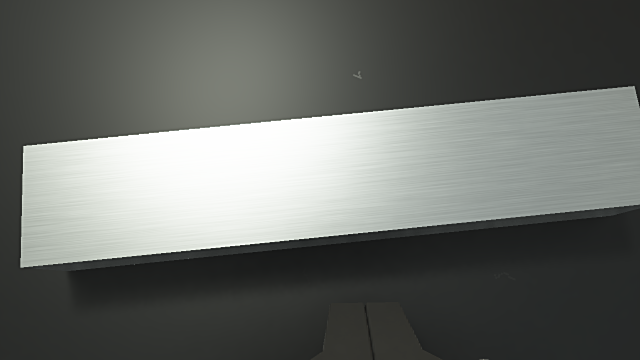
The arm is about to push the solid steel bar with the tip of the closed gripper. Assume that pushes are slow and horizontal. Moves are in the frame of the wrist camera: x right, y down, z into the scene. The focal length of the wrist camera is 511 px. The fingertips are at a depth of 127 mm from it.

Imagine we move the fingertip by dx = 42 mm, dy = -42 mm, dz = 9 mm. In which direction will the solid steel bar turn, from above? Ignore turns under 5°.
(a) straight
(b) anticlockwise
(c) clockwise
b

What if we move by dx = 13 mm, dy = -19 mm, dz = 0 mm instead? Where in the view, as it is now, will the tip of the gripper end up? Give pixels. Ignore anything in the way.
(417, 253)

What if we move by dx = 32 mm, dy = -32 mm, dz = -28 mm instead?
(539, 207)

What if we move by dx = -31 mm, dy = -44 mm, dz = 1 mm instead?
(242, 152)

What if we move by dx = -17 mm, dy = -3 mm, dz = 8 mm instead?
(296, 311)
